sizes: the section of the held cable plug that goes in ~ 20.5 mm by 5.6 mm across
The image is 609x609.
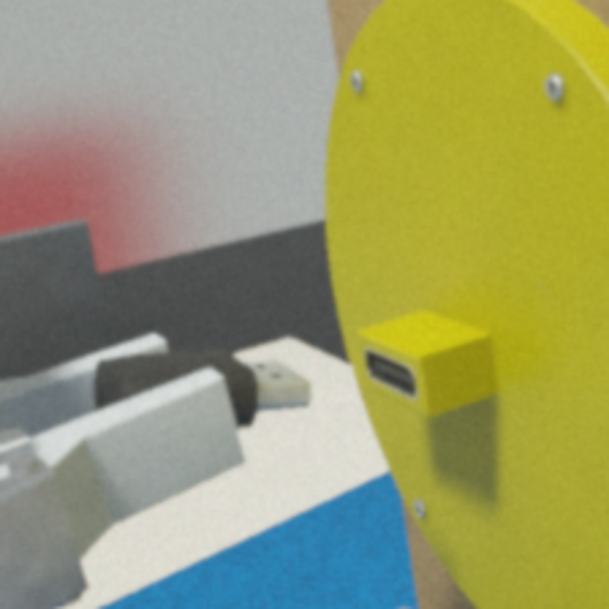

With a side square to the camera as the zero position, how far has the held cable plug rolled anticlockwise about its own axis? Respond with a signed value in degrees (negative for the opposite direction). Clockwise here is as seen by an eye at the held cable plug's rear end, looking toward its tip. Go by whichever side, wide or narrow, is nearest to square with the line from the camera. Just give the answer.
-14.4
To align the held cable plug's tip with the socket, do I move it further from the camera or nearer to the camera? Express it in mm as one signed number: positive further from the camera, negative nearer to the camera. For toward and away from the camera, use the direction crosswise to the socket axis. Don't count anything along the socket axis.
-11.7
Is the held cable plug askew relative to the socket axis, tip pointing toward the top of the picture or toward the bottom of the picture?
down
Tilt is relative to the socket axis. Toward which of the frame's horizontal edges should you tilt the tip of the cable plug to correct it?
Toward the top edge
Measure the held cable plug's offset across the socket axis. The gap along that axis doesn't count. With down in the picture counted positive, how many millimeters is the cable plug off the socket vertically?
-3.9 mm
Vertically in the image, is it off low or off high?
High
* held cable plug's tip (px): (292, 383)
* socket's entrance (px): (390, 372)
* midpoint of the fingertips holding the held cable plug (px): (197, 394)
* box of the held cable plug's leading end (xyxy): [274, 358, 312, 409]
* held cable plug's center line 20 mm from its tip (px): (192, 390)
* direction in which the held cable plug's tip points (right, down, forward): [0.84, 0.02, 0.54]
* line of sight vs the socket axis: 66.5°
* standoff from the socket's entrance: 15.5 mm
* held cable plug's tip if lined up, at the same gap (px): (317, 396)
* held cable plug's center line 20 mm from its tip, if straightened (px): (194, 413)
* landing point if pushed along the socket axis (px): (362, 361)
